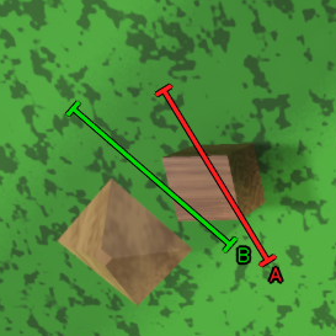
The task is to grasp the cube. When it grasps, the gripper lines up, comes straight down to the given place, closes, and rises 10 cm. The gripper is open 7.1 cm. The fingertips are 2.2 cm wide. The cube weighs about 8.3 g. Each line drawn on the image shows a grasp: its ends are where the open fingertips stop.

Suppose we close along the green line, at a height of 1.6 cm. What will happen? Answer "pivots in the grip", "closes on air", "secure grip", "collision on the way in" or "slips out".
slips out
